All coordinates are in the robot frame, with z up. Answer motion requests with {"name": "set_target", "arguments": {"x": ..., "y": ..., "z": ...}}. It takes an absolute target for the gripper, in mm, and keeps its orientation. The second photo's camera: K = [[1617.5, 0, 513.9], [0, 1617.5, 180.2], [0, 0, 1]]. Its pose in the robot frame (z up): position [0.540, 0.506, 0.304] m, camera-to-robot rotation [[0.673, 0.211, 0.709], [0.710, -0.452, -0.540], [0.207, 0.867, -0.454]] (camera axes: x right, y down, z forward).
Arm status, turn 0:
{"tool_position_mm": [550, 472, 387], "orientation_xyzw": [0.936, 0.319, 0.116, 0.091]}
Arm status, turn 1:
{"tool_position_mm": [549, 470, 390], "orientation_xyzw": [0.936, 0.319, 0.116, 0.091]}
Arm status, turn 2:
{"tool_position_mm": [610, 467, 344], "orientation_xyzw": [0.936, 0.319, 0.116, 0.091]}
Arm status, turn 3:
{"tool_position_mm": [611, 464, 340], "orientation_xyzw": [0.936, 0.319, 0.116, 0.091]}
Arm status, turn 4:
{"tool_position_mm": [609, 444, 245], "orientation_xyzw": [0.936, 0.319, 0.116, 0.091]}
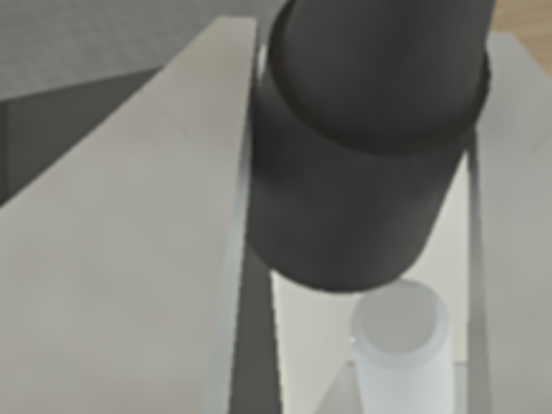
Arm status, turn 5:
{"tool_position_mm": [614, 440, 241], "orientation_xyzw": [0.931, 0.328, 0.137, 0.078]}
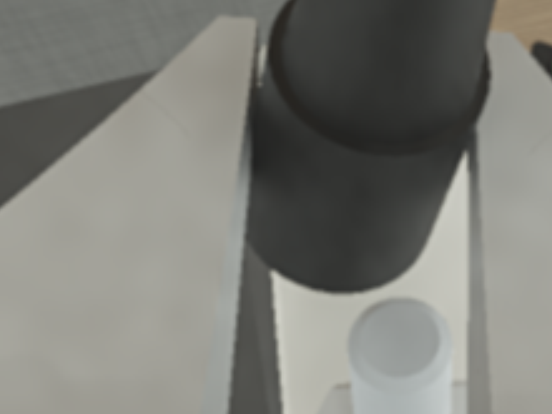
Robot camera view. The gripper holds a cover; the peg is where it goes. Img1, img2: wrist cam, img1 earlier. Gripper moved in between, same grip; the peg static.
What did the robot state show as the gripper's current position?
[614, 440, 241]
